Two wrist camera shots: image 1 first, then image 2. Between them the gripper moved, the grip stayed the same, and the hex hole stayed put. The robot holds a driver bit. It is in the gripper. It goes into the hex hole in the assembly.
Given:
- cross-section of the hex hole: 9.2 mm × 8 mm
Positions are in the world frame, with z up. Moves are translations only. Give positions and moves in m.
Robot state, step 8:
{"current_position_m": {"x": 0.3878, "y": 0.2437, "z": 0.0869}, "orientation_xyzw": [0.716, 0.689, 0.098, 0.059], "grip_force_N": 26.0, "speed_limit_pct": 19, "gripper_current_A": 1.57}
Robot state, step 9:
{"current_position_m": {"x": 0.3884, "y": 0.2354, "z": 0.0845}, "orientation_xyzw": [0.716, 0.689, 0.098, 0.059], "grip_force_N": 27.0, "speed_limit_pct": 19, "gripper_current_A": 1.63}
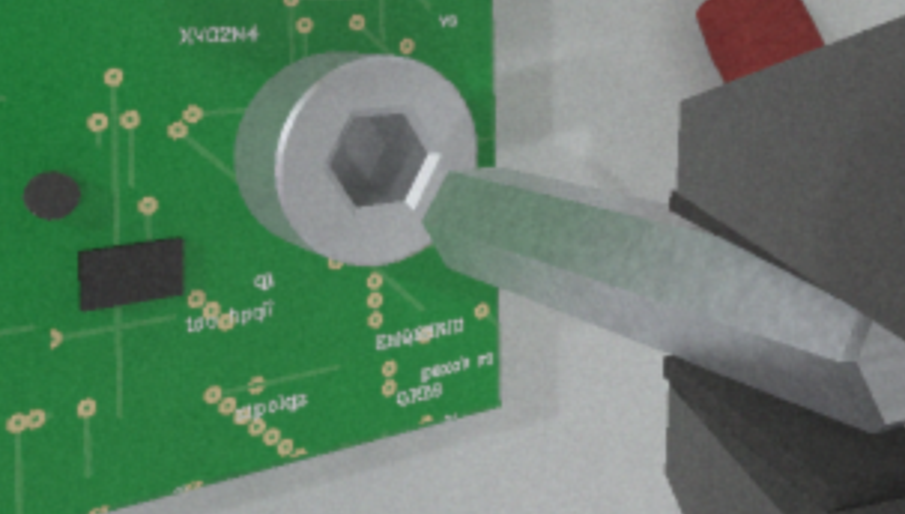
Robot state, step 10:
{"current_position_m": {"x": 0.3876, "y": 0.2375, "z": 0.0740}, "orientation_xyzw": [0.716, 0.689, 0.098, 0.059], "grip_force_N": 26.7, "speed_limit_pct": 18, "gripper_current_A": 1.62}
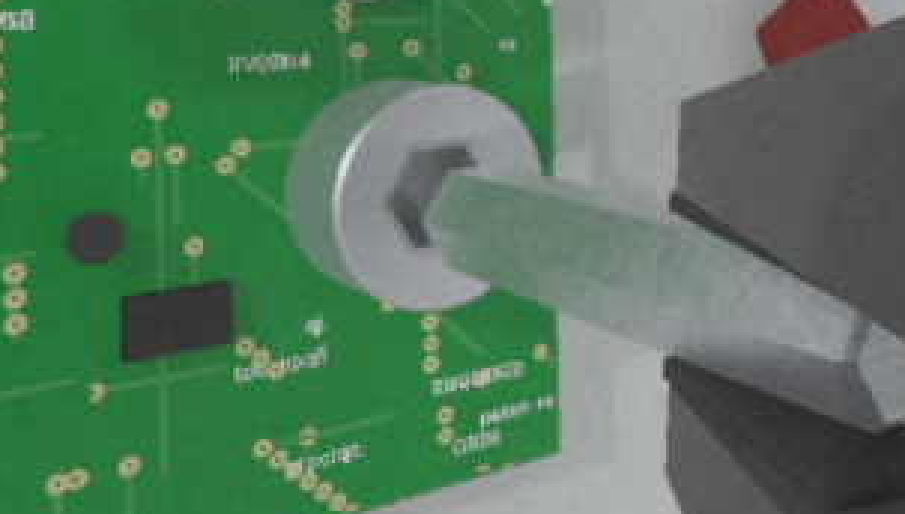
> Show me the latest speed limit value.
18%
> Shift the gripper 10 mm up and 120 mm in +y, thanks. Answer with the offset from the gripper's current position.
{"x": 0.0000, "y": 0.1200, "z": 0.0100}
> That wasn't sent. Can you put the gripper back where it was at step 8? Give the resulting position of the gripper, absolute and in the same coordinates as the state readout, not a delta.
{"x": 0.3878, "y": 0.2437, "z": 0.0869}
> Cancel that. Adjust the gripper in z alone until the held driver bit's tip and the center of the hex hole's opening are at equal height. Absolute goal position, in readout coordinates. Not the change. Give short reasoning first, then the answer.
Now at {"x": 0.3876, "y": 0.2375, "z": 0.0740}
Move by {"x": 0.0000, "y": 0.0000, "z": -0.0088}
x: 0.3876 + 0.0000 = 0.3876
y: 0.2375 + 0.0000 = 0.2375
z: 0.0740 - 0.0088 = 0.0652
Answer: {"x": 0.3876, "y": 0.2375, "z": 0.0652}
